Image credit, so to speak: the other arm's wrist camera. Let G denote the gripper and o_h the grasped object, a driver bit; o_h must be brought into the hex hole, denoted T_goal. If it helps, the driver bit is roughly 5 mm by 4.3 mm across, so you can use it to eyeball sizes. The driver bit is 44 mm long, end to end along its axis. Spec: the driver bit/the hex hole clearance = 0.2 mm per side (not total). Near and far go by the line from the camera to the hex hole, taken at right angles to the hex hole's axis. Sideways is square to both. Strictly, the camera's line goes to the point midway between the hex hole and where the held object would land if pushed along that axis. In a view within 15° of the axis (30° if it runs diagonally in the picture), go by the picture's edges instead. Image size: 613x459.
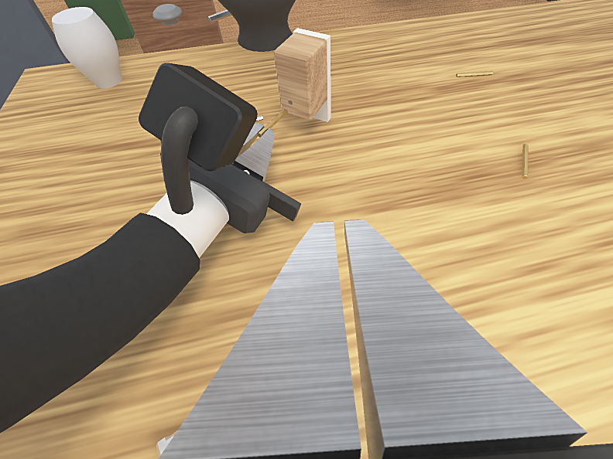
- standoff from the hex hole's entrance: 8.6 mm
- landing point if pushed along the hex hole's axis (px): (290, 105)
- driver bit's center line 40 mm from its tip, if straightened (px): (262, 137)
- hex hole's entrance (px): (290, 102)
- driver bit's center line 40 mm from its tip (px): (262, 132)
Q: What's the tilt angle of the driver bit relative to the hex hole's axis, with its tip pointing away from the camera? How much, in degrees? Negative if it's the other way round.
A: 7
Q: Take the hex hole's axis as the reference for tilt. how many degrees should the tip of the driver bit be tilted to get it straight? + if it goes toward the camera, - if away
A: +7°
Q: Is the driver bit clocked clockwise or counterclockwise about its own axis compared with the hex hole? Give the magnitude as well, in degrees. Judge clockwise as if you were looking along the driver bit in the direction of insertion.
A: Hard to tell from this view: probably between 53° clockwise and 13° counterclockwise. I'd look again from closer, or from another side.
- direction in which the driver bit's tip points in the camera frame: [0.43, -0.58, 0.69]
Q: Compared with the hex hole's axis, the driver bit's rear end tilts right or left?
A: left
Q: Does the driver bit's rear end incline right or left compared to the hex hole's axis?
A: left
